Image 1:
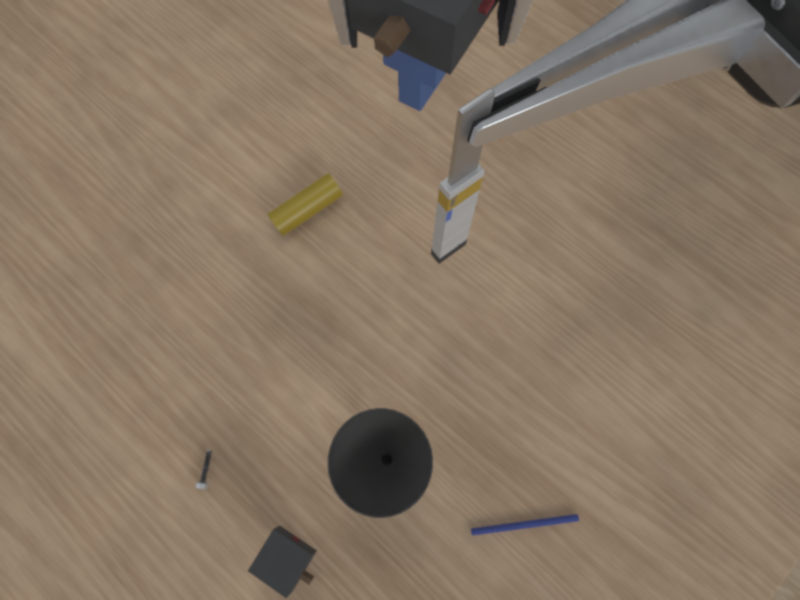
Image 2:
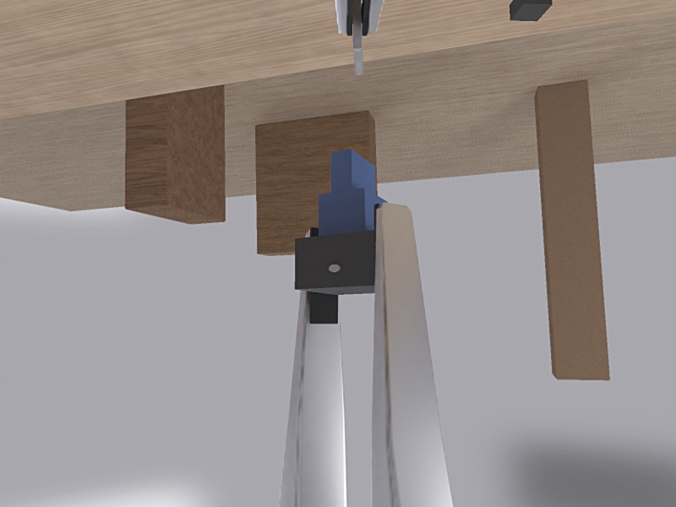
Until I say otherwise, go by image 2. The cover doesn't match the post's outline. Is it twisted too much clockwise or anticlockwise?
anticlockwise
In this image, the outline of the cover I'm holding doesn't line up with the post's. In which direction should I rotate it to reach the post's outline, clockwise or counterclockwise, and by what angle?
Clockwise, 23°.
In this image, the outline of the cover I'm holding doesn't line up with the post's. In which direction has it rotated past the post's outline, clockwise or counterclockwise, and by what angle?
Counterclockwise, 23°.
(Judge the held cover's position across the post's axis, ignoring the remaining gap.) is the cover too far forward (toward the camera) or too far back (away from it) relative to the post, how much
too far back, 19.1 mm
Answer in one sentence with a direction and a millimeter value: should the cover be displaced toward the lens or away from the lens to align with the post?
It should be displaced 19.1 mm toward the lens.
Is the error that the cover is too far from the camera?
Yes
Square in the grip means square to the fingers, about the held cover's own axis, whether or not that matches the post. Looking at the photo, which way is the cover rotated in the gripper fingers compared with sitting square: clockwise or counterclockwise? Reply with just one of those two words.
clockwise
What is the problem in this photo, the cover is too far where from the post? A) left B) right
A
